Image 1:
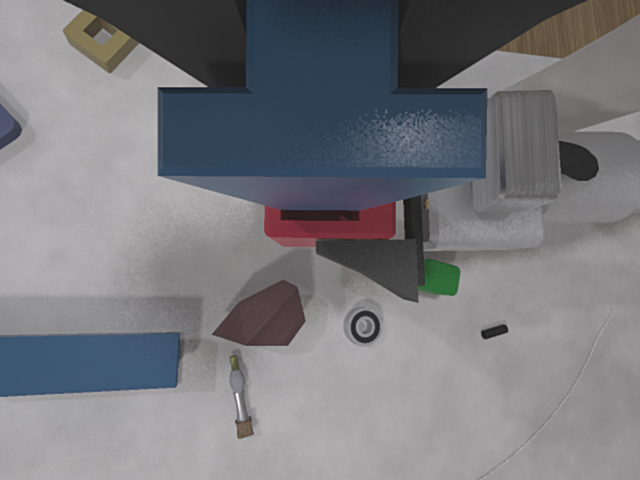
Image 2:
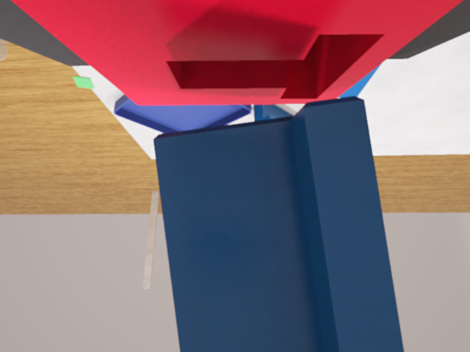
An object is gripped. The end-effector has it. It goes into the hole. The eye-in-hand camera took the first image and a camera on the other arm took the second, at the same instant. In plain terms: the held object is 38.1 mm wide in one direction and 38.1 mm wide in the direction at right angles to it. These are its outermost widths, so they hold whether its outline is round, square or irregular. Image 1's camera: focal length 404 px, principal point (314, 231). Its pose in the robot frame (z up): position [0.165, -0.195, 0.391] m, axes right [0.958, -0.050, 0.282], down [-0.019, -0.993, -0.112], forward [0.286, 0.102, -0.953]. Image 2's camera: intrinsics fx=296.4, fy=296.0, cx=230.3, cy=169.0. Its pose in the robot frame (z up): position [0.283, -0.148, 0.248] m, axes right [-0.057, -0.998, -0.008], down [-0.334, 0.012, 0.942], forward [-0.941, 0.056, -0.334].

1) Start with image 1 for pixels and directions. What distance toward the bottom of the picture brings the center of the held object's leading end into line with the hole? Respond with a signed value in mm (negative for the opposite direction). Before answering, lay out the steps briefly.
Tip at (320, 169), hole at (320, 181)
Gap along the axis ≈ 12.3 mm
Pushed straight in, it lands at (320, 175)
Its miss has a component of 6.5 px toward the top of the picture
Scale that way ≈ 1.98 px/mm
Offset = 6.5 / 1.98 = 3.3 mm
Answer: 3.3
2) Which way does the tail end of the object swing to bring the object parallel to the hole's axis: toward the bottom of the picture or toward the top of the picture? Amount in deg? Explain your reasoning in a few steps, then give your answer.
Tip at (320, 169)
50 mm back along its center line: (320, 150)
If it were straight, that would be at (320, 131)
The difference has a component of 18.0 px toward the bottom of the picture
At about 2.84 px/mm, that's 18.0 / 2.84 = 6.3 mm
Its tail end leans asin(6.3 / 50) = 7° that way, so its tip points toward the top of the picture
Answer: 7° up
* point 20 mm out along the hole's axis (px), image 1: (320, 171)
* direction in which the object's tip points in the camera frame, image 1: [0.02, -0.03, 1.00]
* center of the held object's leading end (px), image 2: (244, 128)
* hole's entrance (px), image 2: (257, 76)
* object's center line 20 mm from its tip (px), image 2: (256, 215)
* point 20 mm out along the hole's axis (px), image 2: (258, 162)
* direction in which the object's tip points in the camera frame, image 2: [-0.14, -0.99, 0.04]
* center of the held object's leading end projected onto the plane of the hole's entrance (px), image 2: (243, 76)
